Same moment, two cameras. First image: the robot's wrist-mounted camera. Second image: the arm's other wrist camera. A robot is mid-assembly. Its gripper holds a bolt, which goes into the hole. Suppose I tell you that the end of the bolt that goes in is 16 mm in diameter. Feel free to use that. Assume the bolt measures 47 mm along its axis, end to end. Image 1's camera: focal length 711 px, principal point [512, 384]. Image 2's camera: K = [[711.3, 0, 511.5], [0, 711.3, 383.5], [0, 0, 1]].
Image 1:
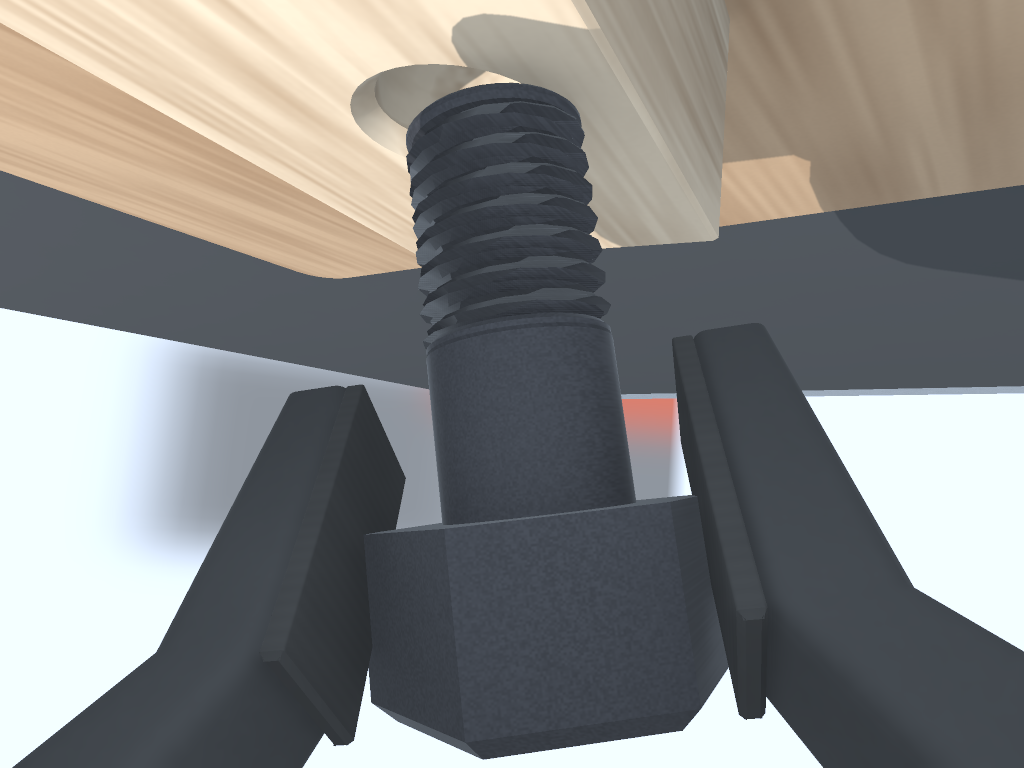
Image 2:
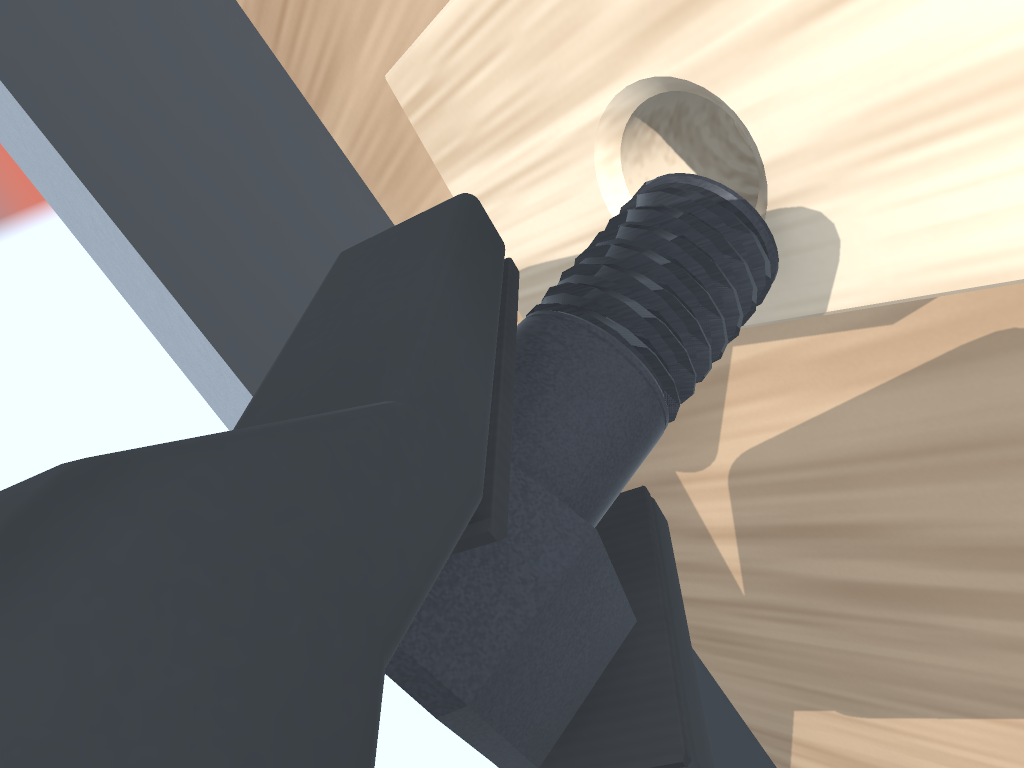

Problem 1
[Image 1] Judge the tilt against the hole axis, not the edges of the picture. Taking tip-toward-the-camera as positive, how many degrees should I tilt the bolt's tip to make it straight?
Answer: 3 degrees
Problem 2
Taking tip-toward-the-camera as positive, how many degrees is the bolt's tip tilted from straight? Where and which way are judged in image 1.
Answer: -3 degrees
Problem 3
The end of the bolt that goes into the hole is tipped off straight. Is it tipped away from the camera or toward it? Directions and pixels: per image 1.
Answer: away
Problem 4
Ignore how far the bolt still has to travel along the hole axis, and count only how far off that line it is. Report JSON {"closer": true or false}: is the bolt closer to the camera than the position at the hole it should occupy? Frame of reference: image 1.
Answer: {"closer": true}
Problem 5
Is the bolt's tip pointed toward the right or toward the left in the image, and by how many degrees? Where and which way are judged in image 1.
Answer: Toward the left, 11°
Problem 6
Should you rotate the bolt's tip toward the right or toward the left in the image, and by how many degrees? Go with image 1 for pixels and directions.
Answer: Toward the right, 11°
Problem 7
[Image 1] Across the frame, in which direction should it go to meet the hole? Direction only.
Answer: left
